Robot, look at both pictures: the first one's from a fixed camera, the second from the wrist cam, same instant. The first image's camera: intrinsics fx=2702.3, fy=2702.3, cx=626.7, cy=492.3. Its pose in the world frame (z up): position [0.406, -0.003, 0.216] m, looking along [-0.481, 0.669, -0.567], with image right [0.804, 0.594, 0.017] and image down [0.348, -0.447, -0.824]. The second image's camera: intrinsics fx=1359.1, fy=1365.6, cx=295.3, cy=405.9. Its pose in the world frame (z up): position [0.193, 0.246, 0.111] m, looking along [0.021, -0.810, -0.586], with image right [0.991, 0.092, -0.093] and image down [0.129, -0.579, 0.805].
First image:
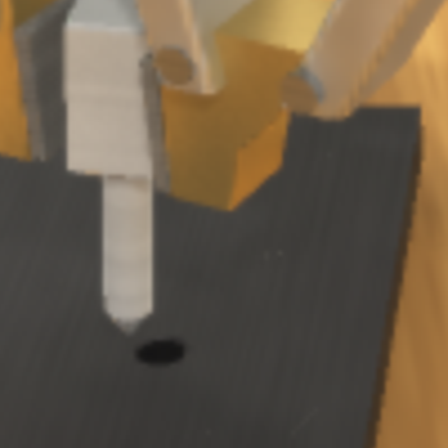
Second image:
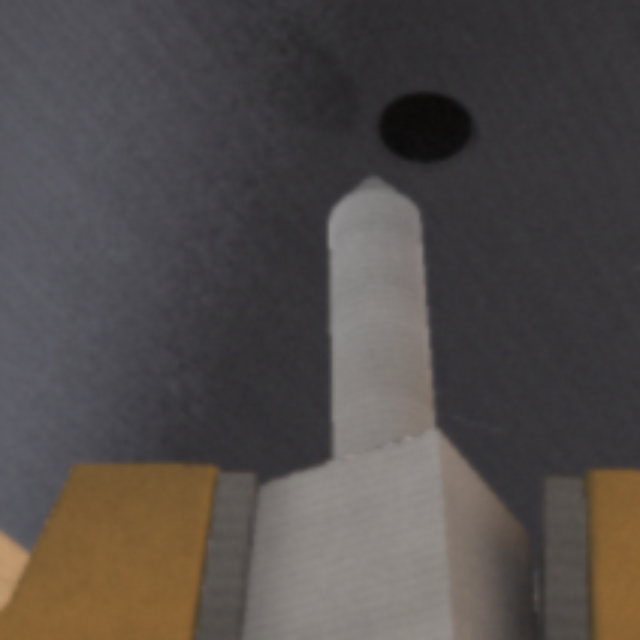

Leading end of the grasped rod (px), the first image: (128, 330)
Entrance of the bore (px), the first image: (161, 350)
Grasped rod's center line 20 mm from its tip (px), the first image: (127, 184)
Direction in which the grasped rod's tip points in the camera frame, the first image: [-0.10, 0.80, 0.60]
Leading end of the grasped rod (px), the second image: (372, 183)
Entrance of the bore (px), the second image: (424, 133)
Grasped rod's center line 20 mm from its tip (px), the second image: (384, 443)
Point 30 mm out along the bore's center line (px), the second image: (402, 544)
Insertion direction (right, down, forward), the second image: [0.09, -0.81, 0.59]
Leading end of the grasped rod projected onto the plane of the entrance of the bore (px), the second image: (375, 153)
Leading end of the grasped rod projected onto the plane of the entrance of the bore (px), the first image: (130, 350)

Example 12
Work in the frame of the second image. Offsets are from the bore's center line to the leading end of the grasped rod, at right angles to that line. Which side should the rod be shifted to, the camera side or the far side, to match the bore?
The camera side, 2 mm.

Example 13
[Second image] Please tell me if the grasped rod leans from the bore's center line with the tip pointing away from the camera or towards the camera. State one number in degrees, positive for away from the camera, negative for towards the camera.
+0.4

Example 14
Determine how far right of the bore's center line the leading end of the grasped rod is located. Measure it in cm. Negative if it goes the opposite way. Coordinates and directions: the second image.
-0.3

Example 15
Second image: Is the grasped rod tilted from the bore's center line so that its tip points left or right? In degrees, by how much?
5.2° left

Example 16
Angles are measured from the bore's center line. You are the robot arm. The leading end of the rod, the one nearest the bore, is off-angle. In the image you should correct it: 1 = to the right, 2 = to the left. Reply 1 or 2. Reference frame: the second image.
1

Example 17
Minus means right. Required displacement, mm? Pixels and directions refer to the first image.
-4 mm

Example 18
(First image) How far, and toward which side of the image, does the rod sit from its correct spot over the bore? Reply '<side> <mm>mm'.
left 4mm
